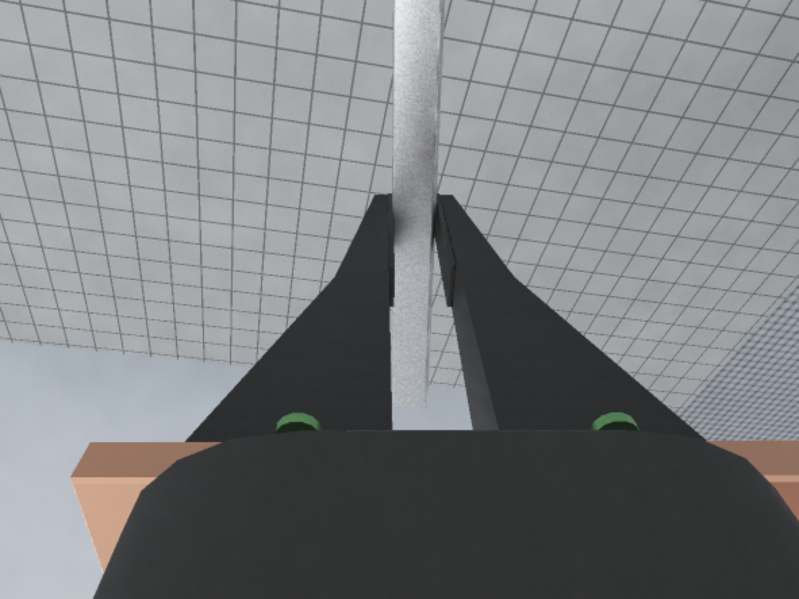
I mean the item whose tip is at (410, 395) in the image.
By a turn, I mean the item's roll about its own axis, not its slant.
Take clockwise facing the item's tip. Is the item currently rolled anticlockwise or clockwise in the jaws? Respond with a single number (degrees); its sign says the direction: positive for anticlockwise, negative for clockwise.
8.6
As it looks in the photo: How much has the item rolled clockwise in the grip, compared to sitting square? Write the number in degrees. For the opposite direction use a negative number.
8.6
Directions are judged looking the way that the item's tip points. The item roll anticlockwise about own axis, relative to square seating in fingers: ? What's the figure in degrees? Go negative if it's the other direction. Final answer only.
-8.6
